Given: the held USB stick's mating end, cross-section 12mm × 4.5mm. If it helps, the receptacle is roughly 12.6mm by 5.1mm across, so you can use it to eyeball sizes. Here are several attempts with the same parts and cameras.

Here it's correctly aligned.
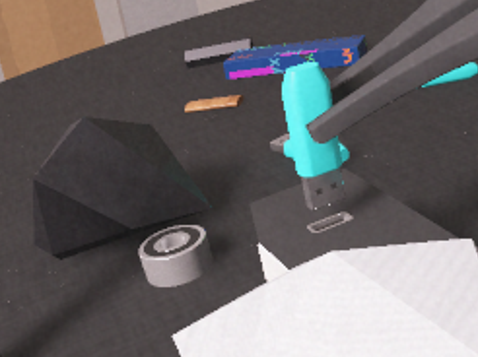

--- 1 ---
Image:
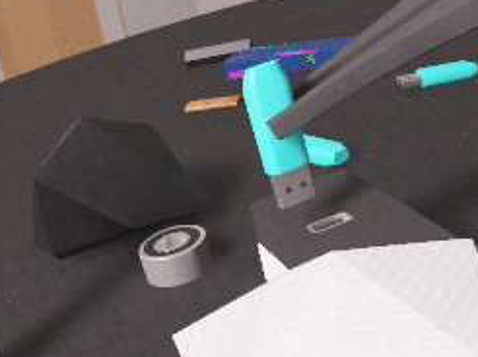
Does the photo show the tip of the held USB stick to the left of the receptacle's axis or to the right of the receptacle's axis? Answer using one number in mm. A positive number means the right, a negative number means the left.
-8.9

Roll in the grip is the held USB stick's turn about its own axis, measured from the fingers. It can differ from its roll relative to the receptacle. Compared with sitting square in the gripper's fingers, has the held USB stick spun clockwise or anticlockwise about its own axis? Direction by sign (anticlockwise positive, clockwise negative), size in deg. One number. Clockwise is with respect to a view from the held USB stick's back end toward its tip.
5

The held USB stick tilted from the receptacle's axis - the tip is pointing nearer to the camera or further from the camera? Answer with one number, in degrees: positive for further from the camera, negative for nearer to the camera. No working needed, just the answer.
-7
